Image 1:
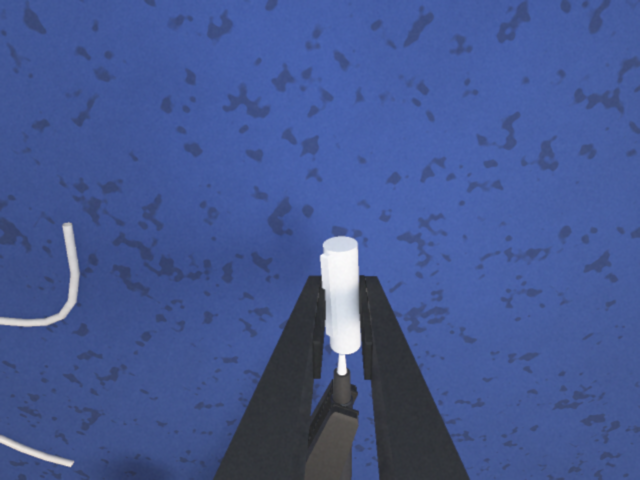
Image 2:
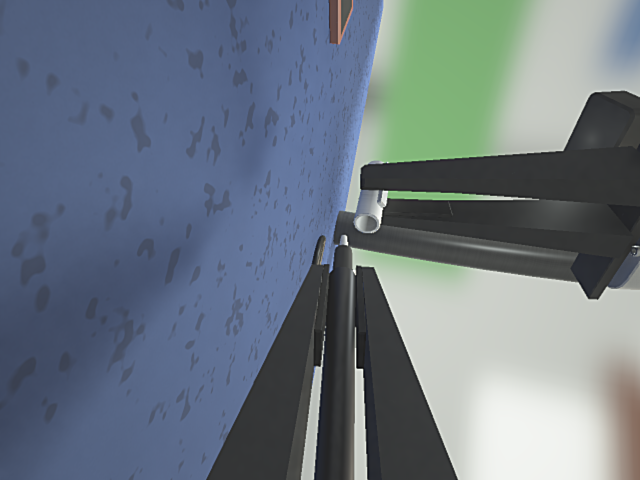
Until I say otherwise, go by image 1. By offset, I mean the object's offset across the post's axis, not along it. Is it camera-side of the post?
Yes.

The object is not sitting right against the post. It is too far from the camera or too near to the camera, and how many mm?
Too near to the camera, by 10 mm.

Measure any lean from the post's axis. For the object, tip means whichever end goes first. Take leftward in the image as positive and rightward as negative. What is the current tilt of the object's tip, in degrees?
-3°

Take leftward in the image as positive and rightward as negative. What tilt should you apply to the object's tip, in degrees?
3°

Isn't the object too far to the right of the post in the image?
Yes

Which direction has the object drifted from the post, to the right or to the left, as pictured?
It has drifted to the right.

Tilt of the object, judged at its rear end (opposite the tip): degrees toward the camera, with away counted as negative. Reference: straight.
8°

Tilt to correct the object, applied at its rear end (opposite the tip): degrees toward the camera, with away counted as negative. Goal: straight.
-8°
